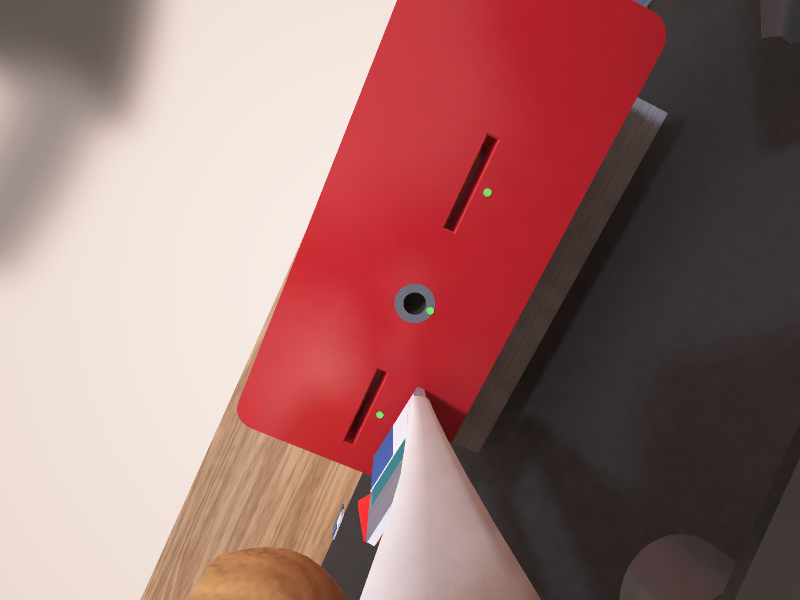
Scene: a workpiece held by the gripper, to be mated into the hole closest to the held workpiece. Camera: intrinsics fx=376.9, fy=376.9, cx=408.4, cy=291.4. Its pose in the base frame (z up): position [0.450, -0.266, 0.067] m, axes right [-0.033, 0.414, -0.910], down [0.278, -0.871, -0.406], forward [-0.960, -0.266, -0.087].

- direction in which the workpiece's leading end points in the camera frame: [-0.04, -0.11, 0.99]
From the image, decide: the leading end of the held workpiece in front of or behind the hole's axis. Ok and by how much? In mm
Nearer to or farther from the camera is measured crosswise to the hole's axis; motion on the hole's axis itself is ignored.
behind, 2.4 mm
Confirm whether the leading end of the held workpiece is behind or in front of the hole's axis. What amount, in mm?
behind, 2.4 mm
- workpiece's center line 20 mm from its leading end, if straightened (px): [396, 470]
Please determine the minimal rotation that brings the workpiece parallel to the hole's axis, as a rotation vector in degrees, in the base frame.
[0, 0, -6]
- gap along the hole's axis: 1.5 mm
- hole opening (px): [365, 408]
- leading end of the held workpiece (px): [398, 423]
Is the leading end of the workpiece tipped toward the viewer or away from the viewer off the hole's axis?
away
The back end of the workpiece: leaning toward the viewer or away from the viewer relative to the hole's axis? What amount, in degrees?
toward, 6 deg
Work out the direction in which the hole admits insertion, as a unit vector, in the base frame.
[-1.00, -0.08, 0.00]
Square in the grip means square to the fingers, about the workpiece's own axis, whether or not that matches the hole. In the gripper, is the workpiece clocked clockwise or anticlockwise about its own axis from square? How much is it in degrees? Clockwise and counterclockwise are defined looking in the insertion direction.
clockwise, 21 deg
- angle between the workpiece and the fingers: 6 deg
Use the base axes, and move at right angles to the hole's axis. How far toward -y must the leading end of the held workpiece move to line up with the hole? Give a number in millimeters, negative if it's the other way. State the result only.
0.6
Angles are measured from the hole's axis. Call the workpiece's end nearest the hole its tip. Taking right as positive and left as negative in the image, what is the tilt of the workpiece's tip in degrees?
-2°
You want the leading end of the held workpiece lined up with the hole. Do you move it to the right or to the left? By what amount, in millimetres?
left, 10.0 mm
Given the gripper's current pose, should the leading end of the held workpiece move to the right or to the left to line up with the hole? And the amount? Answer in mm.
left, 10.0 mm
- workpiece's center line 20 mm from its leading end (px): [400, 462]
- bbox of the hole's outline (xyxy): [344, 369, 387, 445]
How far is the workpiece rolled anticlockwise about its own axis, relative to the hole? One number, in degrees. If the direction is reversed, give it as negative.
-7
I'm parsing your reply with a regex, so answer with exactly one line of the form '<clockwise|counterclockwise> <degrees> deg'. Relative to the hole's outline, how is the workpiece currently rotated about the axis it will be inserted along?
clockwise 7 deg
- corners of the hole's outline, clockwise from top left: [378, 369], [387, 373], [352, 445], [344, 441]
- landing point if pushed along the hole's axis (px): [398, 420]
